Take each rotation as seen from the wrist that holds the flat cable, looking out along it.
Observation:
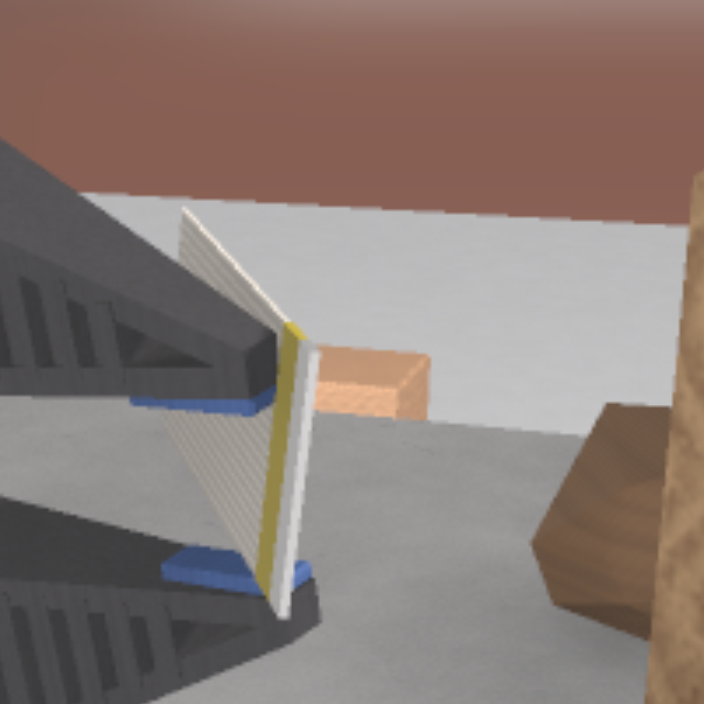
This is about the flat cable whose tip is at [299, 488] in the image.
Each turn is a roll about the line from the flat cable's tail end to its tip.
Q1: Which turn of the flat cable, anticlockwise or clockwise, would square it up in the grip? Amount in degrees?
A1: 15 degrees clockwise
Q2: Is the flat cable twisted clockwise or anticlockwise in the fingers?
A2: Anticlockwise
